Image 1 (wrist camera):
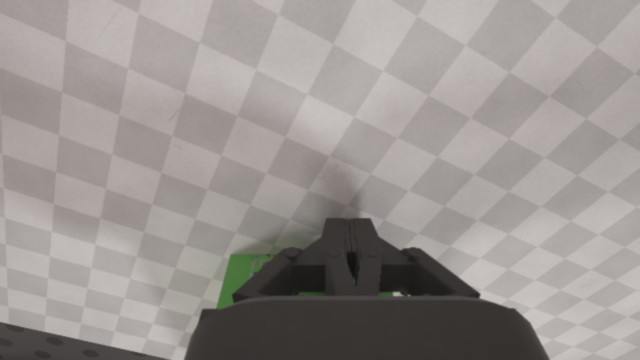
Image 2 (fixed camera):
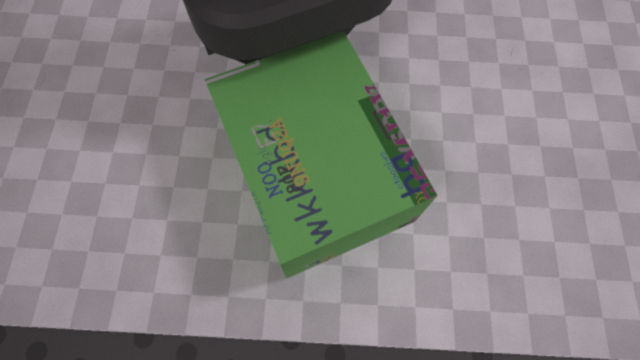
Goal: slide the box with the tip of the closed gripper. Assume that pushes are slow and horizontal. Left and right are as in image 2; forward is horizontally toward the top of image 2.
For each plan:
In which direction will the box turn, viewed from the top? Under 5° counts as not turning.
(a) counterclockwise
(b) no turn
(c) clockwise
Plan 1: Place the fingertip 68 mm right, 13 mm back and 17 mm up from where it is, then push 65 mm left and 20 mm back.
a
